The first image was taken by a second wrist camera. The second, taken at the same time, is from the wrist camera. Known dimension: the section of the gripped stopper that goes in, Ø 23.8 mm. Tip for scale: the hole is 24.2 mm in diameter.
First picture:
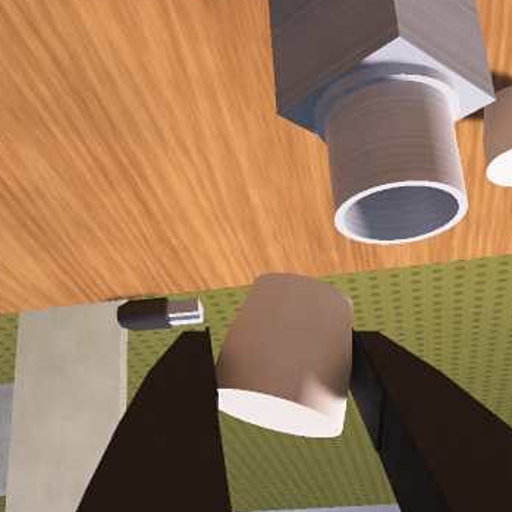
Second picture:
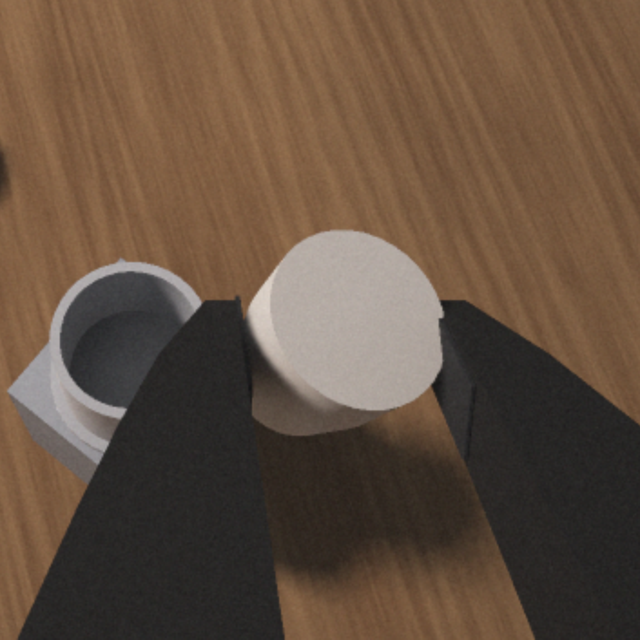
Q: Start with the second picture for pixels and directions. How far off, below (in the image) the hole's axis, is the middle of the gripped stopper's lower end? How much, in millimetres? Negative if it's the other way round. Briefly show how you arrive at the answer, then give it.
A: Leading end at (291, 372), hole at (130, 338)
Gap along the axis ≈ 23.9 mm
Pushed straight in, it lands at (276, 407)
Its miss has a component of 68.6 px toward the bottom of the picture
Scale that way ≈ 5.8 px/mm
Offset = 68.6 / 5.8 = 11.8 mm
Answer: 11.8
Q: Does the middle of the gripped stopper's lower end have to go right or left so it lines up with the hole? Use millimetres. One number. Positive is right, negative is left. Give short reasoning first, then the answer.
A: Leading end at (291, 372), hole at (130, 338)
Gap along the axis ≈ 23.9 mm
Pushed straight in, it lands at (276, 407)
Its miss has a component of 145.3 px right
Scale that way ≈ 5.93 px/mm
Offset = 145.3 / 5.93 = 24.5 mm
Answer: -24.5
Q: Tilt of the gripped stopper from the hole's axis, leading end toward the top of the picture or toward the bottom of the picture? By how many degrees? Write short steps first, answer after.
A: Leading end at (291, 372)
20 mm back along its center line: (347, 327)
If it were straight, that would be at (306, 337)
The difference has a component of 11.8 px toward the top of the picture
At about 7.25 px/mm, that's 11.8 / 7.25 = 1.6 mm
Its rear end leans asin(1.6 / 20) = 5° that way, so its leading end points toward the bottom of the picture
Answer: 5 degrees down
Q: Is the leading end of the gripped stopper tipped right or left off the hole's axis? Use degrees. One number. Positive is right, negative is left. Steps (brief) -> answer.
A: Leading end at (291, 372)
20 mm back along its center line: (347, 327)
If it were straight, that would be at (306, 337)
The difference has a component of 42.8 px right
At about 7.5 px/mm, that's 42.8 / 7.5 = 5.7 mm
Its rear end leans asin(5.7 / 20) = 17° that way, so its leading end points left
Answer: -17
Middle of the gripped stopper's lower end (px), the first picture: (302, 294)
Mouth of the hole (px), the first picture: (400, 214)
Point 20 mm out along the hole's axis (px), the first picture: (412, 300)
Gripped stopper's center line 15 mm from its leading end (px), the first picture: (283, 368)
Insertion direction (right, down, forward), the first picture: [0.00, -0.90, 0.44]
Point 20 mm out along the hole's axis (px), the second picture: (127, 304)
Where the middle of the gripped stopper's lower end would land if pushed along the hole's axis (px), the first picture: (293, 186)
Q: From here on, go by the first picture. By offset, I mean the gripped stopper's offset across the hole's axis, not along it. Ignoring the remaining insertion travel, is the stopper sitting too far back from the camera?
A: No.
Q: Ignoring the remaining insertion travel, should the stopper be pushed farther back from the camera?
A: Yes.
